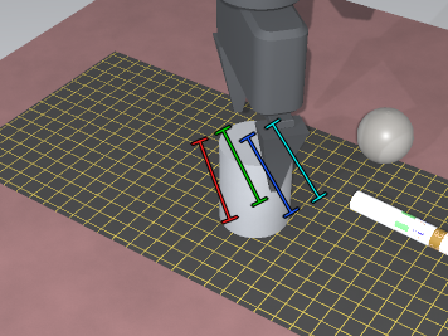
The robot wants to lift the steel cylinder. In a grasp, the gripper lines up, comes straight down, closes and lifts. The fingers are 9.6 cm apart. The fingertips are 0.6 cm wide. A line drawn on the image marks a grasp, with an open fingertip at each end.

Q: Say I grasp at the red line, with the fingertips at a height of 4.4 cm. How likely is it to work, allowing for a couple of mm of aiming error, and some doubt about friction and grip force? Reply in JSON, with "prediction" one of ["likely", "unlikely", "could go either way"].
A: {"prediction": "unlikely"}
